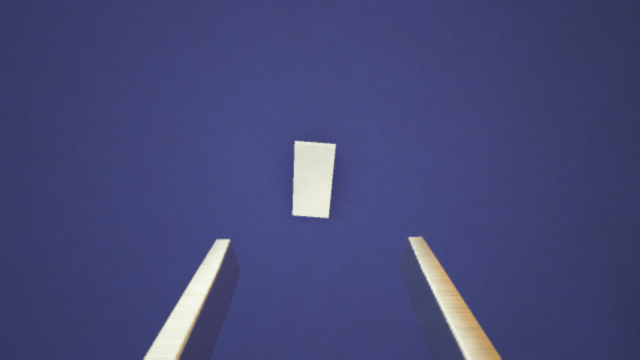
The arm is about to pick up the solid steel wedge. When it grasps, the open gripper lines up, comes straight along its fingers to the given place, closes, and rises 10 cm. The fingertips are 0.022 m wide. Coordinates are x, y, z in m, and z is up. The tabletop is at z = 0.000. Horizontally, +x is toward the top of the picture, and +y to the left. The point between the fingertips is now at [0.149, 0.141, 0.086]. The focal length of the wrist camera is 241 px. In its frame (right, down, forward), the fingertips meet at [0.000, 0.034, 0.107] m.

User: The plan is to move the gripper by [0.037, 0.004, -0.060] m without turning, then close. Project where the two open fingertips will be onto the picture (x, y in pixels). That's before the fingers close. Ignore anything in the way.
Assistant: [260, 179] and [366, 178]

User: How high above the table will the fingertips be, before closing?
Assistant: 0.026 m

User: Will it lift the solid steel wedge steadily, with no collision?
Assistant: No

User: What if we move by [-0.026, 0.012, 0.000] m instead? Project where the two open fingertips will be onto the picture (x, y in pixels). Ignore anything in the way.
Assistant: [208, 316] and [377, 313]

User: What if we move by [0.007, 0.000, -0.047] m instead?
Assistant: [261, 224] and [377, 223]
